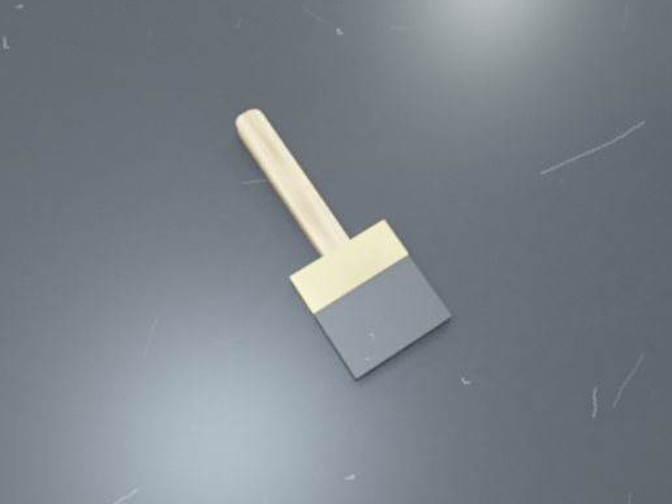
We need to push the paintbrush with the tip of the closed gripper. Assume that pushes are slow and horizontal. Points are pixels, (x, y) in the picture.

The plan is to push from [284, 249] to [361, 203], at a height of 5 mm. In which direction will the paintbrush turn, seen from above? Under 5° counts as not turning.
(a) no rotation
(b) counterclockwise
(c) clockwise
c
